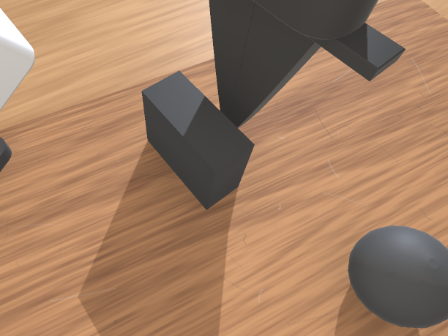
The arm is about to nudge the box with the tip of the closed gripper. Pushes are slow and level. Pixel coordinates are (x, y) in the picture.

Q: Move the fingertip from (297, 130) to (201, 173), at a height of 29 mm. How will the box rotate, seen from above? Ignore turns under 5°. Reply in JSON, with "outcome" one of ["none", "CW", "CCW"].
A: {"outcome": "CW"}

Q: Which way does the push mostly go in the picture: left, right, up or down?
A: left
